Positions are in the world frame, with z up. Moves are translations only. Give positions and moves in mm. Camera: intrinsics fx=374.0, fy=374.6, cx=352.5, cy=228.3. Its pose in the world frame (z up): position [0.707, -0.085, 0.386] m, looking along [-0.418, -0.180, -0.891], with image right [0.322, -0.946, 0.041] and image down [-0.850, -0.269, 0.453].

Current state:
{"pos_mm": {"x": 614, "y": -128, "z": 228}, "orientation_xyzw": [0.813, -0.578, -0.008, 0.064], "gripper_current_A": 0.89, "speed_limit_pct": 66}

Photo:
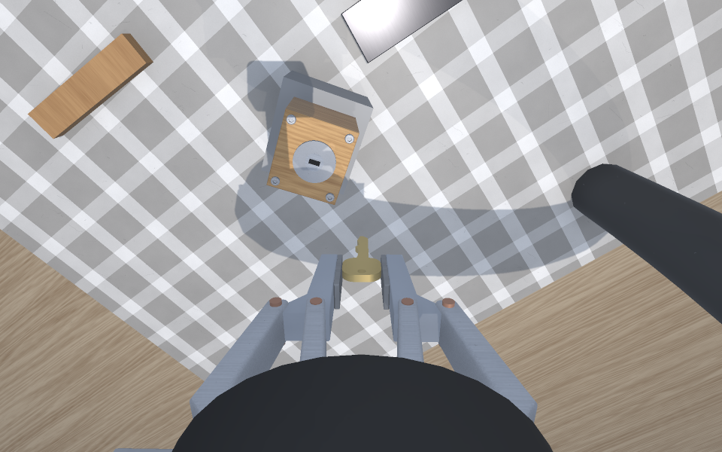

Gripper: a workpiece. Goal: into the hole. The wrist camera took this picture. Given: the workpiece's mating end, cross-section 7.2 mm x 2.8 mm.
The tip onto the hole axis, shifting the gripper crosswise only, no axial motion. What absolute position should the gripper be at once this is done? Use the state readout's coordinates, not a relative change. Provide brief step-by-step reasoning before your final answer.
Now at {"x": 614, "y": -128, "z": 228}
Move by {"x": 15, "y": 37, "z": 0}
x: 614 + 15 = 629
y: -128 + 37 = -91
z: 228 + 0 = 228
Final answer: {"x": 629, "y": -91, "z": 228}

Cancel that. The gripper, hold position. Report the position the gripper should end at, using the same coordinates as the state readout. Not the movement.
{"x": 614, "y": -128, "z": 228}

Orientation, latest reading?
[0.813, -0.578, -0.008, 0.064]
